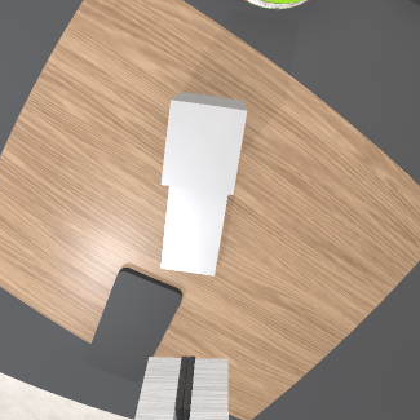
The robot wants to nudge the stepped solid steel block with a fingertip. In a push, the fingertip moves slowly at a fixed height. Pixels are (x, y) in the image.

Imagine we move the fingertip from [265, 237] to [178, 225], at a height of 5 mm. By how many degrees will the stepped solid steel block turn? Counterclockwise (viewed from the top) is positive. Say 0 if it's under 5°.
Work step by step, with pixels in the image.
In the image, it goes mostly left.
The center of mass is at [202, 161]. Projected to the push's height, it's at [203, 155].
The push's line passes below the center of mass.
Pushing left, below the center of mass, turns it clockwise.
Answer: -31
